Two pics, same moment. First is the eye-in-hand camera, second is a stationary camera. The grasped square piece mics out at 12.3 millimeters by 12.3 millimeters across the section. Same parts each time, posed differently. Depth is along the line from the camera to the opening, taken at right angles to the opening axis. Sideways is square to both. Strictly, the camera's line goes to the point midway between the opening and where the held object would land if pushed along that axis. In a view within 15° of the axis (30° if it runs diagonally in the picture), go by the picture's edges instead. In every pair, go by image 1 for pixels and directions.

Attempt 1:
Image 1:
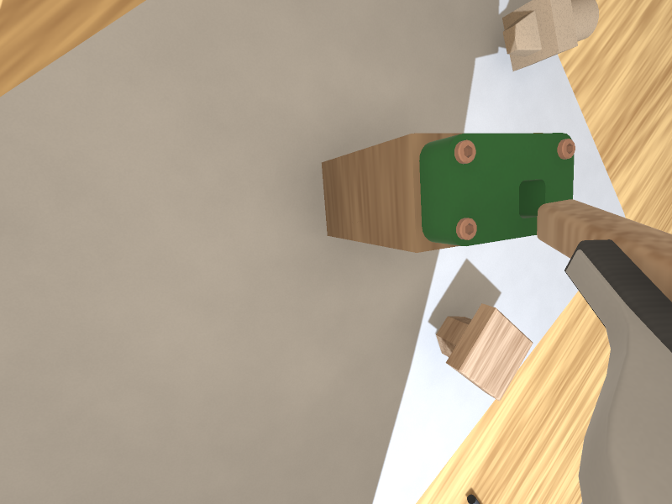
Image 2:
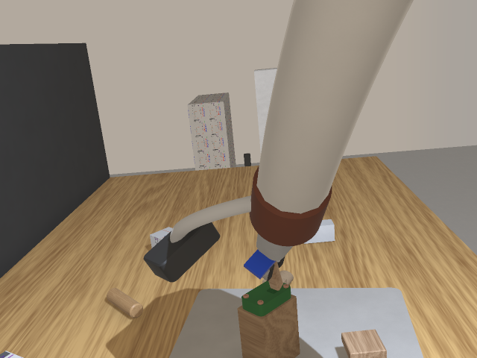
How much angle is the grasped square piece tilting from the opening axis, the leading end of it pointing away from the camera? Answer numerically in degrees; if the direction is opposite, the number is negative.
23

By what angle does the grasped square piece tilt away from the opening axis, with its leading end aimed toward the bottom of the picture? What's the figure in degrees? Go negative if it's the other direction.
-14

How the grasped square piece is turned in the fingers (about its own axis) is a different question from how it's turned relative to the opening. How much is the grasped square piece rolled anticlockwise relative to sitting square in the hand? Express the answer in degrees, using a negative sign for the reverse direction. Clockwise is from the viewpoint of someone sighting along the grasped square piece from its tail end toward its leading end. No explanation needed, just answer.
8

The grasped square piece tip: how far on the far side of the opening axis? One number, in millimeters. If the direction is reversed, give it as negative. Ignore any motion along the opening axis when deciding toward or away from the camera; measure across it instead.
0.3

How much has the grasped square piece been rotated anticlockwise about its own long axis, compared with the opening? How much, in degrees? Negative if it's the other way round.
8

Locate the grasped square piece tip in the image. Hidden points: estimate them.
x=555, y=219

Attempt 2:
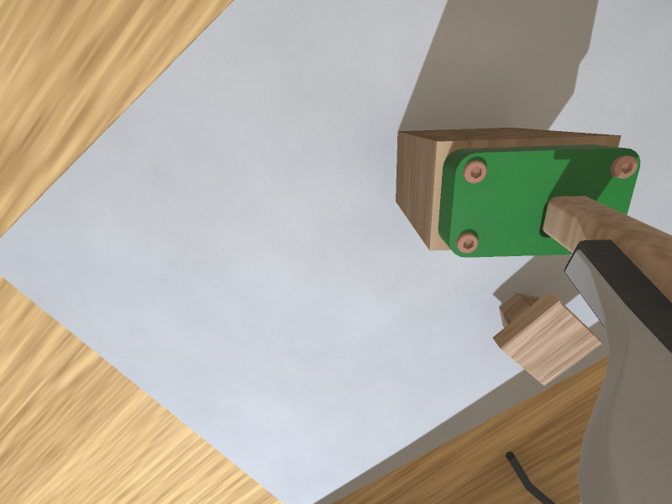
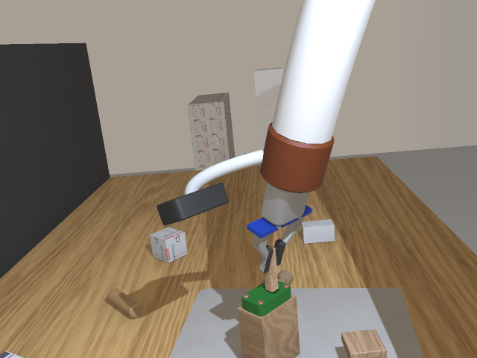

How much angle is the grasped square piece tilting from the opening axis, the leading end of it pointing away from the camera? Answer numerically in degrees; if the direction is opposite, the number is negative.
2

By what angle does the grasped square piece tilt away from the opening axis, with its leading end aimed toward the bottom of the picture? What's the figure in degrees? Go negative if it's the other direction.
-4

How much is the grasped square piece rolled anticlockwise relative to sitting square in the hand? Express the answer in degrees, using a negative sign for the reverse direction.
0

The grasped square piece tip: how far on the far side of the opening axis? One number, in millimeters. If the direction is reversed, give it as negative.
-0.7

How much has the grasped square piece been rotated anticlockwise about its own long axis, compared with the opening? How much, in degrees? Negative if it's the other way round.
0

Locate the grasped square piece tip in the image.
x=564, y=214

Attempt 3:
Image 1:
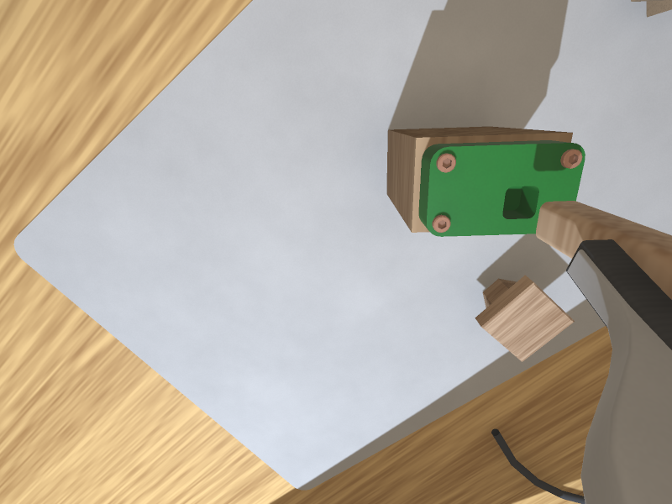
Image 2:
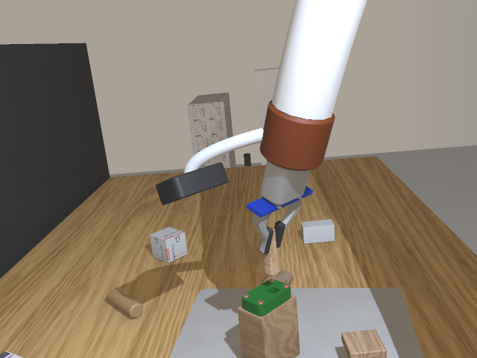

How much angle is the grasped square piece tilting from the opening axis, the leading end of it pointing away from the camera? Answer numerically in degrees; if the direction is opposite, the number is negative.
0

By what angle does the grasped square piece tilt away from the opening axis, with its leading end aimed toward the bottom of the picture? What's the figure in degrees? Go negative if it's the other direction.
0

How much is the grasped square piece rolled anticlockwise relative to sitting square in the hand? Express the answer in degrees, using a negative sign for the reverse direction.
0

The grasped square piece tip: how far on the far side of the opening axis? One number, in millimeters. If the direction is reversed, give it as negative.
0.0

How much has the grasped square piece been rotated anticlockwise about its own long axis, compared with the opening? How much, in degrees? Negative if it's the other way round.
0

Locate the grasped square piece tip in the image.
x=556, y=219

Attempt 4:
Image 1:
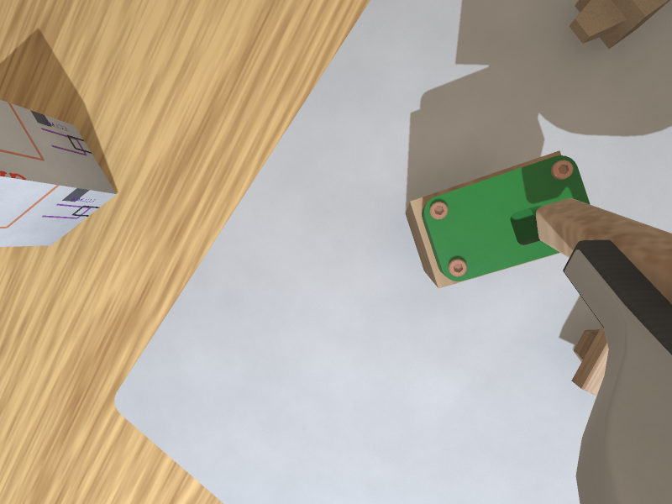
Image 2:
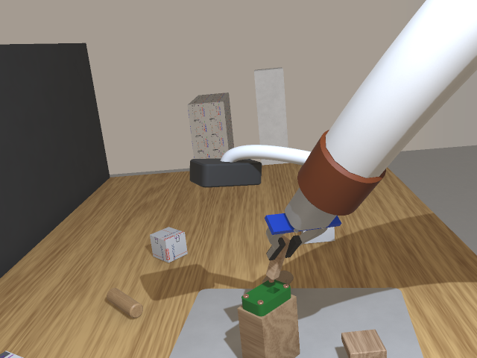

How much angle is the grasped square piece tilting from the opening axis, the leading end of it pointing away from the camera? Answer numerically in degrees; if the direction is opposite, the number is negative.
-8

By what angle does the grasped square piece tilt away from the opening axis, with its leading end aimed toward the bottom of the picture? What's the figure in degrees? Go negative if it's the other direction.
-20

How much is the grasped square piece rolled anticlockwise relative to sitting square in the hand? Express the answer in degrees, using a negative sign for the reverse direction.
17

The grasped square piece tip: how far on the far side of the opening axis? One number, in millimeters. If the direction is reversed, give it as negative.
1.0

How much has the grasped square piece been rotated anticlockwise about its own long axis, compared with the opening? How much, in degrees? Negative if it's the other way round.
-1

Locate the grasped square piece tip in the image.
x=555, y=219

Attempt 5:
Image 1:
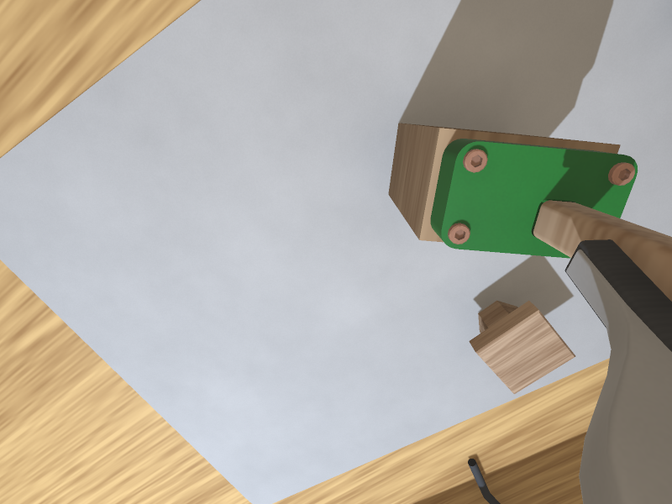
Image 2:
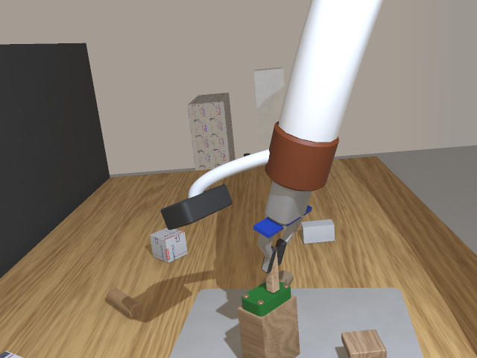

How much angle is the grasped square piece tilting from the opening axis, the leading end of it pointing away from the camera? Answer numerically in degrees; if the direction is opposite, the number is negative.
-1

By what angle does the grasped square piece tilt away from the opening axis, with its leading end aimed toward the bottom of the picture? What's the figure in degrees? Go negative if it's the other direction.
0

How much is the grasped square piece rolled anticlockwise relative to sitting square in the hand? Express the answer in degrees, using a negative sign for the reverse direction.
-7

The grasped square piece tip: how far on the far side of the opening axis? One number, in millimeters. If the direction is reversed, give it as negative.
0.0

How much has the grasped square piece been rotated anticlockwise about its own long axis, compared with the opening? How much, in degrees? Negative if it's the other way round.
0

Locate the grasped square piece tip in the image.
x=554, y=219

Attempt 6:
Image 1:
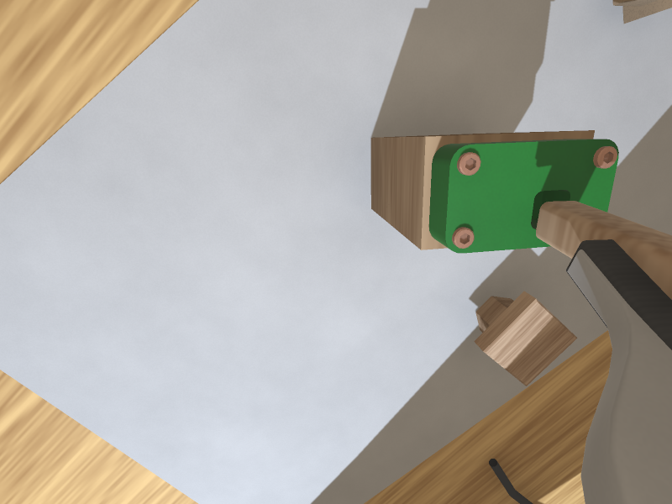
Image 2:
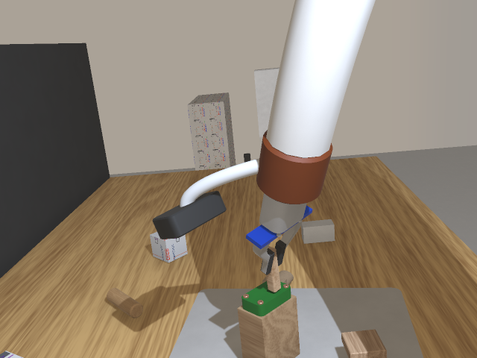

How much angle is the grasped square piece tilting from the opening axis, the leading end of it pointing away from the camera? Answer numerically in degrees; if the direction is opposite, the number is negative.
6

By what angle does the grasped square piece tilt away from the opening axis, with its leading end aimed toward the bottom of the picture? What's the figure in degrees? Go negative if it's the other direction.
-5

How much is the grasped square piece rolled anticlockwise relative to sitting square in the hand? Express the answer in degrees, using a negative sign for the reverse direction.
0

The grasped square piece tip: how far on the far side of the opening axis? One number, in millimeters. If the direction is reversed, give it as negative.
0.8

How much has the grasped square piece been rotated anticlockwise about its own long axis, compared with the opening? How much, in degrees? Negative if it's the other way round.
0

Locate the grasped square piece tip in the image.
x=556, y=219
